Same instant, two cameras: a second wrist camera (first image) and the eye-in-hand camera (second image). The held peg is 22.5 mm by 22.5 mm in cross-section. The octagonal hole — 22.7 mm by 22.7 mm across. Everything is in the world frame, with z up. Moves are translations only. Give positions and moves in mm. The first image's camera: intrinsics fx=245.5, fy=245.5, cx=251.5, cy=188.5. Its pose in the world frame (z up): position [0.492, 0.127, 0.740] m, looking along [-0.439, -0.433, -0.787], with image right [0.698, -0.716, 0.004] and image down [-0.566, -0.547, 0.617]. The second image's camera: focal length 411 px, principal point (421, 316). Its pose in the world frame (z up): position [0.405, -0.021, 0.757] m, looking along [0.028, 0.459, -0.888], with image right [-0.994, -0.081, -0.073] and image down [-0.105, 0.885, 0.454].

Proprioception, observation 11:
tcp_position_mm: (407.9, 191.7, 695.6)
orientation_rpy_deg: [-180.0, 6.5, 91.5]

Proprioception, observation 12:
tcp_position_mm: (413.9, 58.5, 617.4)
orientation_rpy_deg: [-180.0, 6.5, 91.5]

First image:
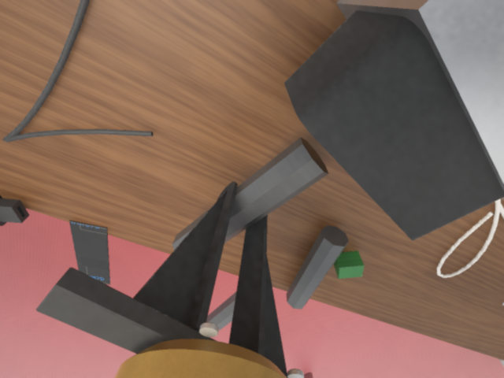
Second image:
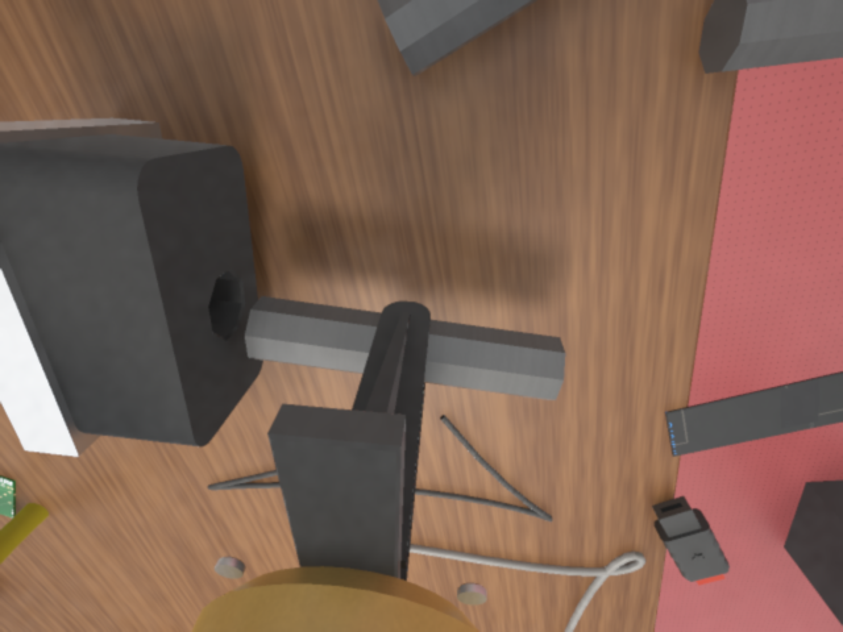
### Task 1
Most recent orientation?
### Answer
[-180.0, 6.5, 91.5]

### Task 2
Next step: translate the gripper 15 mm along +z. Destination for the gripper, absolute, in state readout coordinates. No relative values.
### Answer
(413.9, 58.5, 632.4)

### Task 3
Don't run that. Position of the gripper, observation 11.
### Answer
(407.9, 191.7, 695.6)

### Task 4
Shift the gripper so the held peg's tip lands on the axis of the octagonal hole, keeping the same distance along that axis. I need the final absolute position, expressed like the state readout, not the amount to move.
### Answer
(413.9, 50.4, 616.9)
